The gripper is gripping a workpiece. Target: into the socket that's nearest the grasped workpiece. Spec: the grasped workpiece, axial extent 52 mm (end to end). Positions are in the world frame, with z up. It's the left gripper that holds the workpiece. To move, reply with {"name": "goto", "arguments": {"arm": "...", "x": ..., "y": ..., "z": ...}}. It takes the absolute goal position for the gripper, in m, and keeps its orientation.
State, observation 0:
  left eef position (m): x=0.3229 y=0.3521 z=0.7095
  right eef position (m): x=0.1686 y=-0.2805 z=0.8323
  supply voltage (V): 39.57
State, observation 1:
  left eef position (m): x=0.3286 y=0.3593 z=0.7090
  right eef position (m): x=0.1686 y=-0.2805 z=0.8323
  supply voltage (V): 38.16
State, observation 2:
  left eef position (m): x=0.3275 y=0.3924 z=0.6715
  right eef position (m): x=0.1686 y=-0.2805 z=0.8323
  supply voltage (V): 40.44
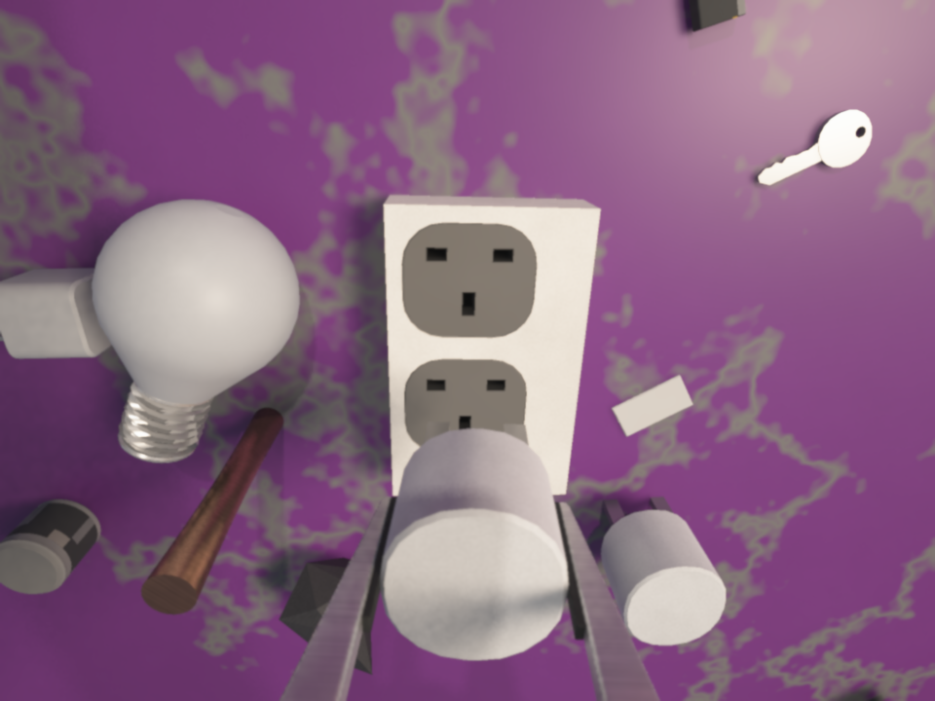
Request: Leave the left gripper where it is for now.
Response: {"name": "goto", "arguments": {"arm": "left", "x": 0.3275, "y": 0.3924, "z": 0.6715}}
